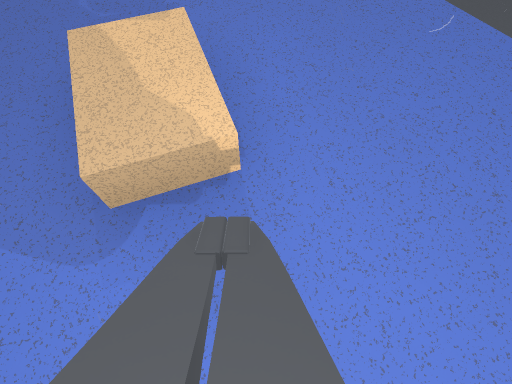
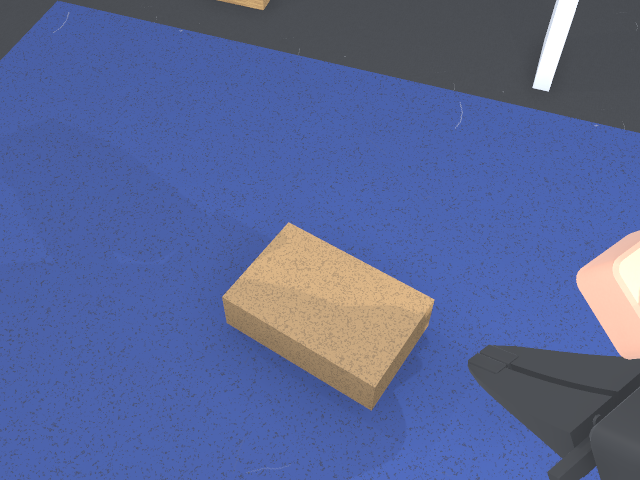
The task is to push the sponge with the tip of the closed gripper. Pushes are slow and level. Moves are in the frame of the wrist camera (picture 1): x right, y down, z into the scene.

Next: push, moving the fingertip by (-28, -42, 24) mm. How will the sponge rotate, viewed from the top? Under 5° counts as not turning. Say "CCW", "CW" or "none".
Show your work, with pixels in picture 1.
The push goes from (227, 224) to (169, 122).
In picture 1, it goes mostly up.
The center of mass is at (150, 97). Projected to the push's height, it's at (145, 83).
The push's line passes through the center of mass.
Pushing up, through the center of mass, slides it with almost no turn.
Answer: none
